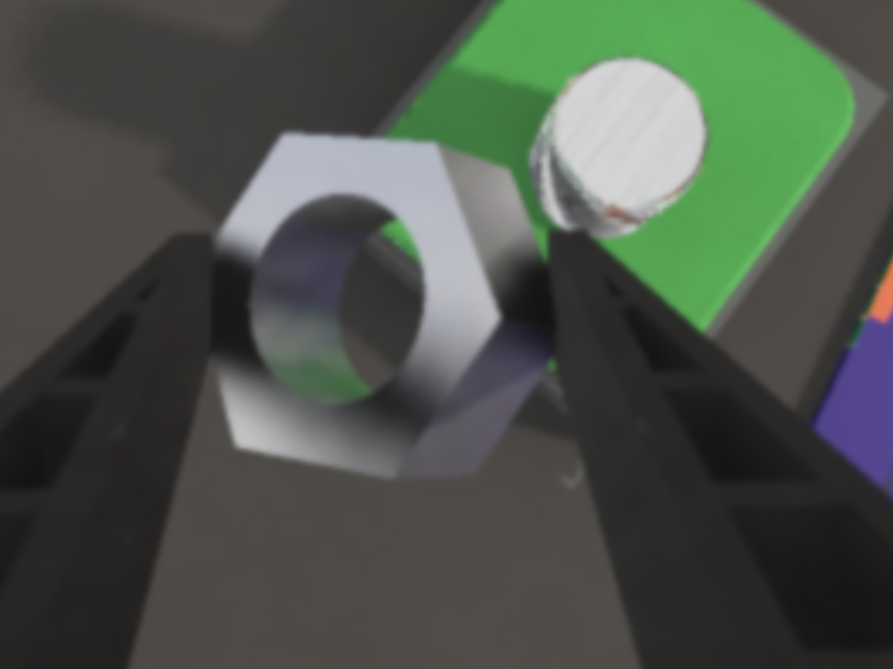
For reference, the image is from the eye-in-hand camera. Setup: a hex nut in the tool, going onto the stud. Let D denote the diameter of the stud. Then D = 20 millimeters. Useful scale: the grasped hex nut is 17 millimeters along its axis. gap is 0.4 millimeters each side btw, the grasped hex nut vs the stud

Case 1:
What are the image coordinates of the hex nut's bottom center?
(417, 309)
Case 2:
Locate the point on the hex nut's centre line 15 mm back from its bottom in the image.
(345, 298)
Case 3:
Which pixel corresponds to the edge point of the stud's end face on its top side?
(627, 59)
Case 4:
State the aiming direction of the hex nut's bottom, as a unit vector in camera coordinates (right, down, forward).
[0.51, 0.25, 0.82]
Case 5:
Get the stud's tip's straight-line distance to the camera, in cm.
18.2 cm
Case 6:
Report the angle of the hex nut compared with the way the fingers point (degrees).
39 deg
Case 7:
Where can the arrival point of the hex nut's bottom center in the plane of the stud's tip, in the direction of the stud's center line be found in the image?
(414, 320)
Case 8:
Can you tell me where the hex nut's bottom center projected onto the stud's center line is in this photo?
(653, 102)
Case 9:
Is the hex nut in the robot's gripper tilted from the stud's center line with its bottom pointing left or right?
Right
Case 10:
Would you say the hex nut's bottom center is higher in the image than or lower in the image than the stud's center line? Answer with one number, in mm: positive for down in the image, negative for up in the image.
23
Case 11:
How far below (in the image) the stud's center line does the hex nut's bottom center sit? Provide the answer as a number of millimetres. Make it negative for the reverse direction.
23
